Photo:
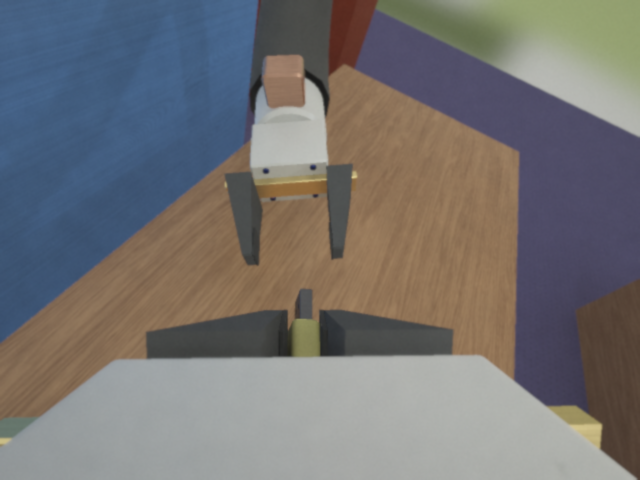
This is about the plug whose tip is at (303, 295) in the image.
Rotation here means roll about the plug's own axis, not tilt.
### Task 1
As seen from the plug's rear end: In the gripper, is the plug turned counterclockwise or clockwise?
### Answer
clockwise
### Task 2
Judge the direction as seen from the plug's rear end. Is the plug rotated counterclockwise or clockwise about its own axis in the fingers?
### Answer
clockwise
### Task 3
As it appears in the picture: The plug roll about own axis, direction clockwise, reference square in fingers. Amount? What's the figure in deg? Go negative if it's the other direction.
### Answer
10.7
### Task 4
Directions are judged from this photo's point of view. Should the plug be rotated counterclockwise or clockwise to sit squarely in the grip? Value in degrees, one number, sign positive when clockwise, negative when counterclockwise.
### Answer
-10.7
